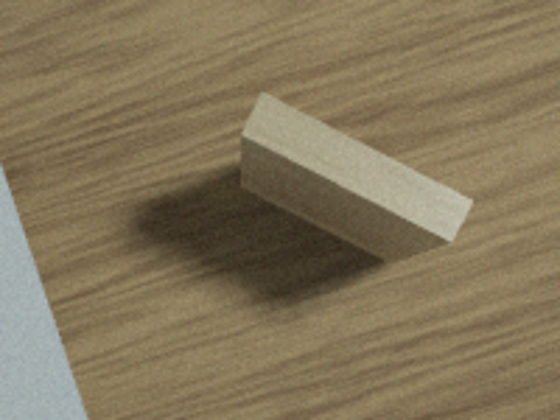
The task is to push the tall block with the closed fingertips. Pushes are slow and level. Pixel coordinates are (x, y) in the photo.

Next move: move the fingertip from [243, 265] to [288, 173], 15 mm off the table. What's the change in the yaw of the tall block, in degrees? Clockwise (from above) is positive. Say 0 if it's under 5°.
20
